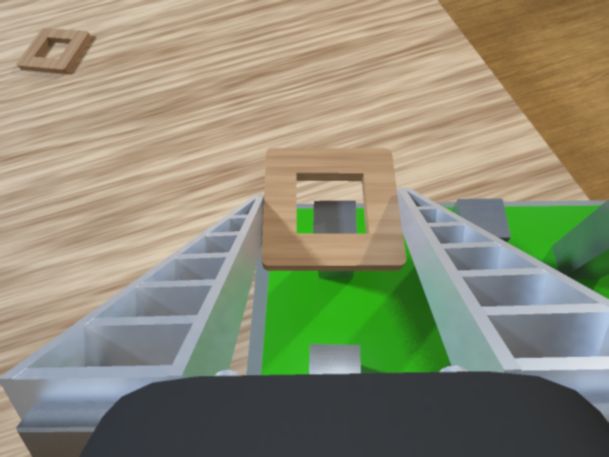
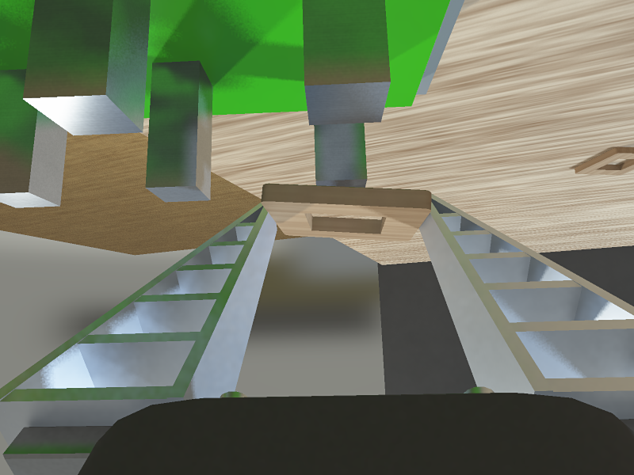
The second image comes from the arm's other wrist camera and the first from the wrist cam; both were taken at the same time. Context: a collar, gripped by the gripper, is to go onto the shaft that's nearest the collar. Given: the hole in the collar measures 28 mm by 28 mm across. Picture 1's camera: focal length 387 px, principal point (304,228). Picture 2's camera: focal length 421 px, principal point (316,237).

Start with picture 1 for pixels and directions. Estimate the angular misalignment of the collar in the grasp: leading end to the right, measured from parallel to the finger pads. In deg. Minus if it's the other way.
-6

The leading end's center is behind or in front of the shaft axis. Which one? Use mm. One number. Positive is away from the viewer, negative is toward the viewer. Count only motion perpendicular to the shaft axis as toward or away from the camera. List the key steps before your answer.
Picture 1: leading end at (330,209), shaft at (334,218)
Picture 2: leading end at (346,208), shaft at (340,188)
Let g be the gap along the axis, d the offset away from picture 1's camera, and s the offset to the right in picture 1
s ≈ -1.7 mm
In picture 1 it looks 3.9 mm out along the axis: 0.47 g + 0.89 d + 0.01 s = 3.9
In picture 2 it looks 7.9 mm out along the axis: 0.95 g + 0.31 d = 7.9
Solving: g = 8.3 mm, d = 0.0 mm
Final answer: 0.0

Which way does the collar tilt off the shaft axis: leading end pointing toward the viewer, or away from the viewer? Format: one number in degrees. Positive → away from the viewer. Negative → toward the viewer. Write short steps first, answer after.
If it were straight, the collar would be seen about 29° from end-on
It's seen about 30° from end-on
Its tail end leans 30 - 29 = 1° away from the viewer, so its leading end points toward the viewer
Final answer: -1

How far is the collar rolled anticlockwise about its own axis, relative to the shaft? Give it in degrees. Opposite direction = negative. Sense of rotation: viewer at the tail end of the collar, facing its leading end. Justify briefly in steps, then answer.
Across its leading end, its midline runs from (265,209) to (395,209)
Matched to the shaft, that would run from (265,207) to (395,212)
So it's rolled about 2° anticlockwise
Final answer: 2

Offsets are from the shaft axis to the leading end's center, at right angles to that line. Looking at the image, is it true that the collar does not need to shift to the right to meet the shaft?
No

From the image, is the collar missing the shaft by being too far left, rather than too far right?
Yes

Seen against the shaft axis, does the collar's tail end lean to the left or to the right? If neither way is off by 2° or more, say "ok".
right

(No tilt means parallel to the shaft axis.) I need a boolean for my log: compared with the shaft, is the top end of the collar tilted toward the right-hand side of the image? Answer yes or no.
yes
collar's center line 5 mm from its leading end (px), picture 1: (331,203)
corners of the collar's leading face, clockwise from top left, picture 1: (267,156), (388,156), (403,270), (262,271)
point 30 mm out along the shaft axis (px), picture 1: (333,180)
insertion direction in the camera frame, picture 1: [0.08, 0.44, 0.89]
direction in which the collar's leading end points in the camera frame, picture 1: [-0.02, 0.45, 0.89]
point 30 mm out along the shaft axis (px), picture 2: (344,266)
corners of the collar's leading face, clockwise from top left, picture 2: (261,182), (433,190), (409,228), (286,222)
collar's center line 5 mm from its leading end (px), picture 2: (345,221)
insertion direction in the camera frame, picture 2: [-0.03, -0.98, 0.20]
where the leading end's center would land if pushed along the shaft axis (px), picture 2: (345,188)
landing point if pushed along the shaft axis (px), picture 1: (330,218)
